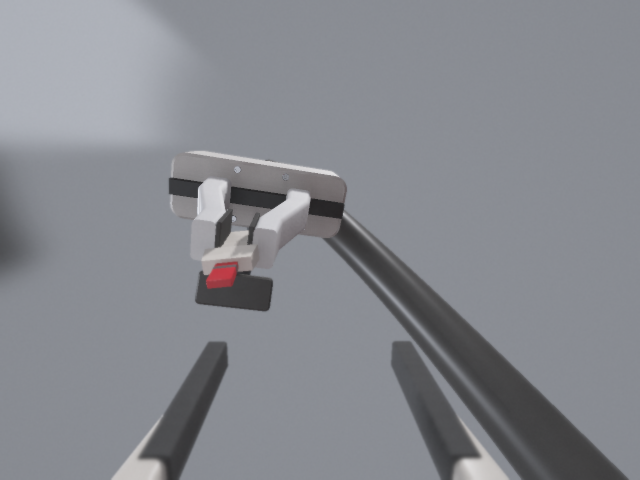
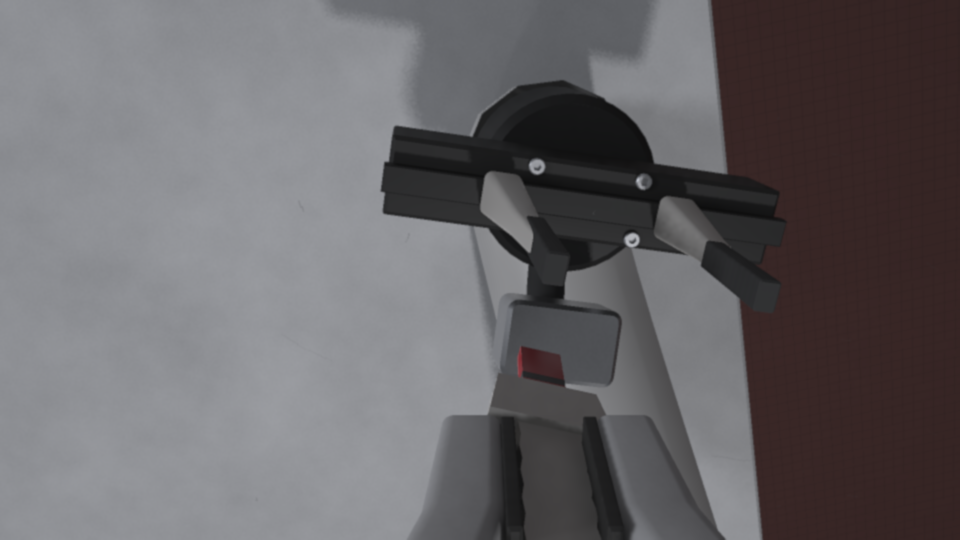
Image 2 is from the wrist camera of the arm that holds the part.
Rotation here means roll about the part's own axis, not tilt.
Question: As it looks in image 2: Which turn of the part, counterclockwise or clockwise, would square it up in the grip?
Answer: counterclockwise
